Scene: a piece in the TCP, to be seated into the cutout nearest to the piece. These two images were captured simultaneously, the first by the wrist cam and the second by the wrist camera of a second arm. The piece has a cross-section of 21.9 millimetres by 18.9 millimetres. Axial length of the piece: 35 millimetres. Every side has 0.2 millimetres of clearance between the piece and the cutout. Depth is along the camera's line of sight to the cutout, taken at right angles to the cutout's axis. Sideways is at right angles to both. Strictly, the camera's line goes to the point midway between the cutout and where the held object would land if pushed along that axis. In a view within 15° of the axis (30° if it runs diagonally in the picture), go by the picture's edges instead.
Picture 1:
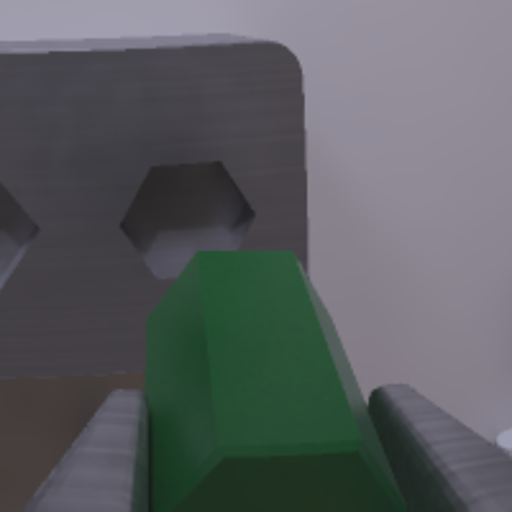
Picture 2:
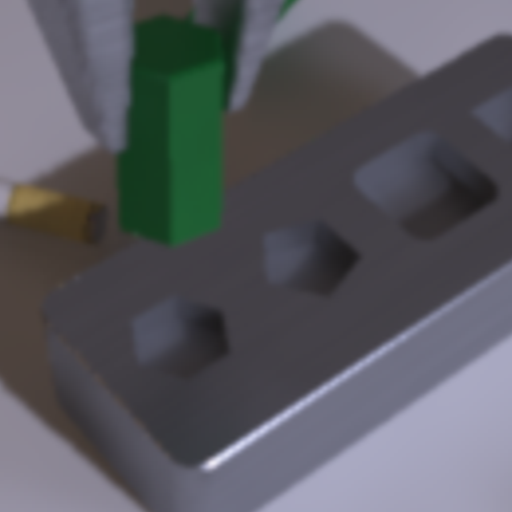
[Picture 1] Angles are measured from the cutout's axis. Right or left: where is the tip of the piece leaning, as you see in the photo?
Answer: right

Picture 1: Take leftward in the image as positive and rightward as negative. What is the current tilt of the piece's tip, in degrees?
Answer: -10.4°

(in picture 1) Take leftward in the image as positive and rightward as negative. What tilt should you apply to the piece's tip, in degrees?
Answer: 10.4°

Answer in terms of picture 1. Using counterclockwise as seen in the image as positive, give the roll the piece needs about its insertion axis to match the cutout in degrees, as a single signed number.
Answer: 4.2

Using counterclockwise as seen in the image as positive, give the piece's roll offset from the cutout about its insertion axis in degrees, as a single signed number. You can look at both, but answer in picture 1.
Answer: -4.2

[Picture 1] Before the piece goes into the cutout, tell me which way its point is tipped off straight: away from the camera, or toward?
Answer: Toward

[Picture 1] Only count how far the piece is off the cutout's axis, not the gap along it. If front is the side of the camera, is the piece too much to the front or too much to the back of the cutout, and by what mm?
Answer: Too much to the back, 2.0 mm.

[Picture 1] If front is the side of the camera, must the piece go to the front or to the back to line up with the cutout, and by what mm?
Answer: To the front, 2.0 mm.
